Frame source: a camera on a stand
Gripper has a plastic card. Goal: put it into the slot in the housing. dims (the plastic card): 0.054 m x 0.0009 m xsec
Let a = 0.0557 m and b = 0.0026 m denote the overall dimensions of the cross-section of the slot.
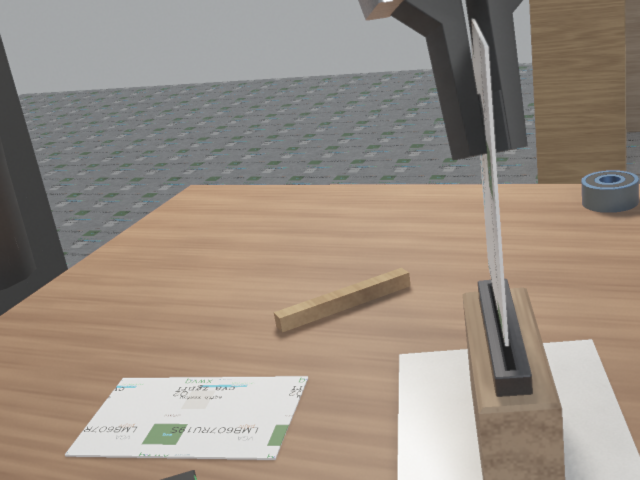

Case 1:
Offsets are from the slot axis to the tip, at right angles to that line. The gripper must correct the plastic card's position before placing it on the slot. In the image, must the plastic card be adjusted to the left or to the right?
To the right
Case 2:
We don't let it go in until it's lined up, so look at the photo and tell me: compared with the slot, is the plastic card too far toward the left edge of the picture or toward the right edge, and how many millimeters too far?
Toward the left edge, 1 mm
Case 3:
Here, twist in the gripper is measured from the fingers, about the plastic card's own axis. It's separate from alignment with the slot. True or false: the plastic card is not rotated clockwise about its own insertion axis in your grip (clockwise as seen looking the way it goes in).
False
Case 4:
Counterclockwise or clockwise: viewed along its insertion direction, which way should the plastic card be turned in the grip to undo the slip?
It should be turned counterclockwise in the grip.
